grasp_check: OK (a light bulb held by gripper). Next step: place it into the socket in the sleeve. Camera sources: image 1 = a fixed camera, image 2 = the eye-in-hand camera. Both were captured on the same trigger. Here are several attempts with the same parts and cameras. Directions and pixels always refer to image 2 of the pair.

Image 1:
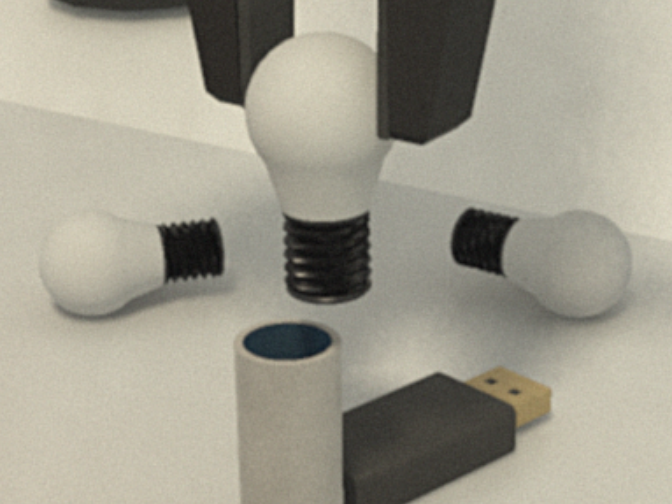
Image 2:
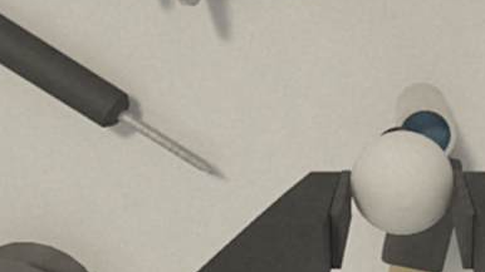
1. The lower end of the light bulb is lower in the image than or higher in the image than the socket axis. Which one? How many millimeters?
1 mm lower
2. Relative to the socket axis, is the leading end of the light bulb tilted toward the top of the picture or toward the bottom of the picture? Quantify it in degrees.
0.0°
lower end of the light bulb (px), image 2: (399, 150)
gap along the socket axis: 9 mm

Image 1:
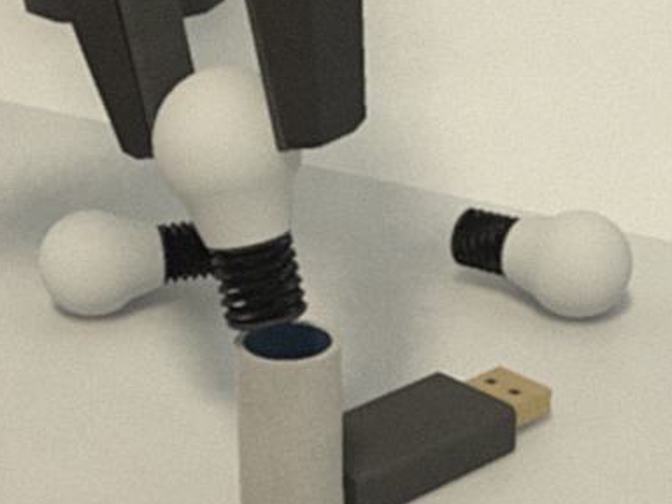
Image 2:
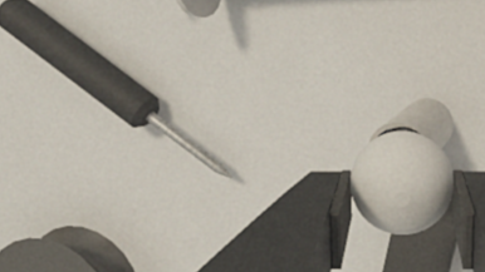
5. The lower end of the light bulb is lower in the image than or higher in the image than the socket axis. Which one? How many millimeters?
2 mm higher
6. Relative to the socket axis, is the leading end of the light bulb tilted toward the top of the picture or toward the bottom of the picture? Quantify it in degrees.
0.4° up
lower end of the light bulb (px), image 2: (402, 150)
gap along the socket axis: 4 mm

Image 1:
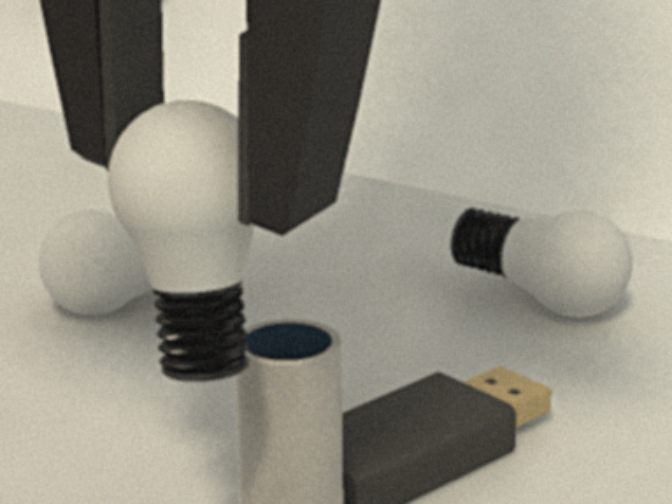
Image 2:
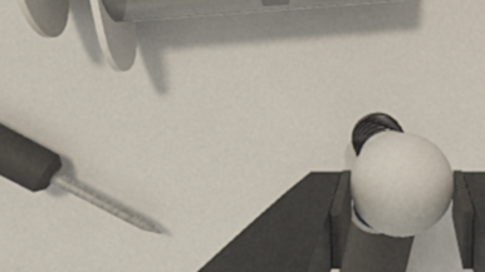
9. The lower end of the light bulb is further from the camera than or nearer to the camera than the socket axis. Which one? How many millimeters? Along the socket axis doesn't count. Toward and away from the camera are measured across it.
19 mm nearer
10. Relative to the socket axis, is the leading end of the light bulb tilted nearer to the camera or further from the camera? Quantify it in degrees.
6.7° nearer
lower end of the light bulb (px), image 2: (375, 135)
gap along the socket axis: 4 mm
